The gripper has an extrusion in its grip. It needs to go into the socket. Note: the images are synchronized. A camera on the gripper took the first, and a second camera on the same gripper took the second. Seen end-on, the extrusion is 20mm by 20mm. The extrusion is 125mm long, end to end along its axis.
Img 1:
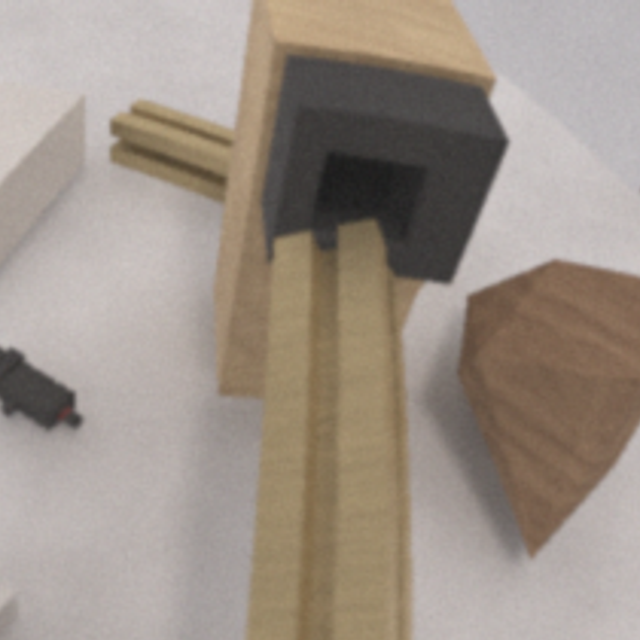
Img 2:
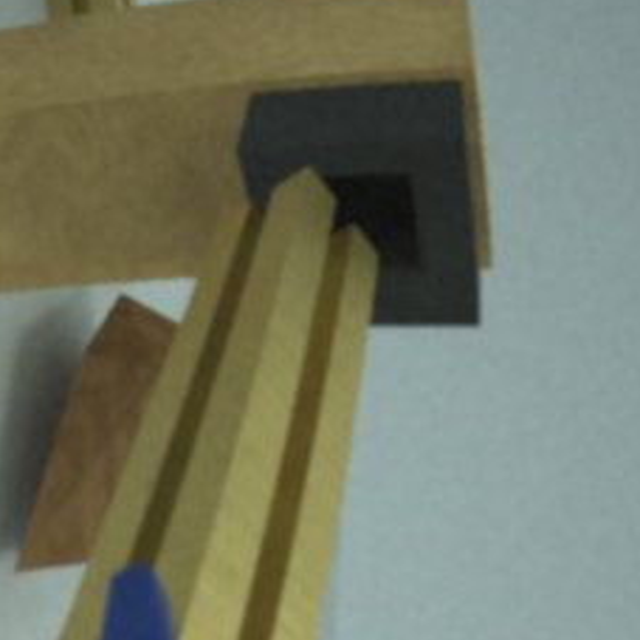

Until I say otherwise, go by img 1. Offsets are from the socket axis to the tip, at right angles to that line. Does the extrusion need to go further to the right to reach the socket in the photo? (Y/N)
Y
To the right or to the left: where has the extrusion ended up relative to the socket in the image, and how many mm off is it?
To the left, 8 mm
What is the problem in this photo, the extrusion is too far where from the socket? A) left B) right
A
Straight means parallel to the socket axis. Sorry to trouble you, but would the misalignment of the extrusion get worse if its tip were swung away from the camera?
Yes
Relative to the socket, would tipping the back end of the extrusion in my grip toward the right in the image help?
Yes
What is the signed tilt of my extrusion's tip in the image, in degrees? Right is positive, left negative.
5.7°
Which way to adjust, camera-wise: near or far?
Near.
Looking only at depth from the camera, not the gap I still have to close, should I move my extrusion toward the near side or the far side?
Toward the near side.
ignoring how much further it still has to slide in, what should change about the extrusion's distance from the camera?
make it closer
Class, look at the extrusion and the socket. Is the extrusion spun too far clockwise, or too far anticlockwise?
anticlockwise
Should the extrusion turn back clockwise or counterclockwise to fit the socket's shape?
clockwise
